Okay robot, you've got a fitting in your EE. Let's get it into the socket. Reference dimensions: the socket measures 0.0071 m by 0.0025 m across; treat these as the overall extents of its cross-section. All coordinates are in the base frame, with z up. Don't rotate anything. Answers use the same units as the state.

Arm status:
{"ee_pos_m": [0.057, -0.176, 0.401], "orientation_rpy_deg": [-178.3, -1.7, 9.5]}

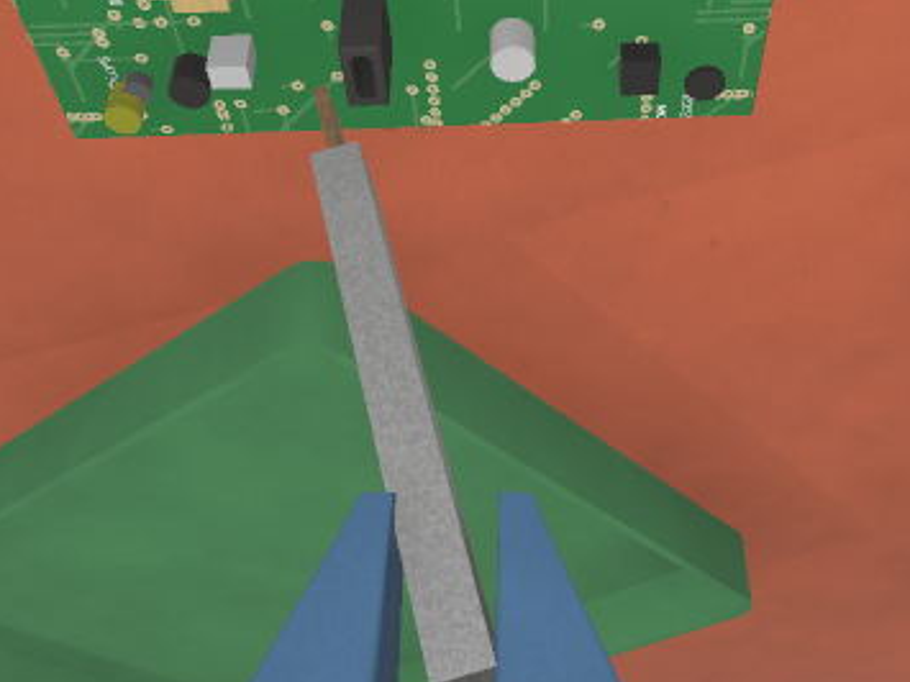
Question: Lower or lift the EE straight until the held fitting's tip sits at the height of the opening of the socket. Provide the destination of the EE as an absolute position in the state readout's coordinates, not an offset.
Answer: [0.057, -0.176, 0.400]
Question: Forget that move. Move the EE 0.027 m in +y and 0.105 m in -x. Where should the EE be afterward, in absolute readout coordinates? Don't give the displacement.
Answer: [-0.048, -0.149, 0.401]
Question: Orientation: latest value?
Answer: [-178.3, -1.7, 9.5]
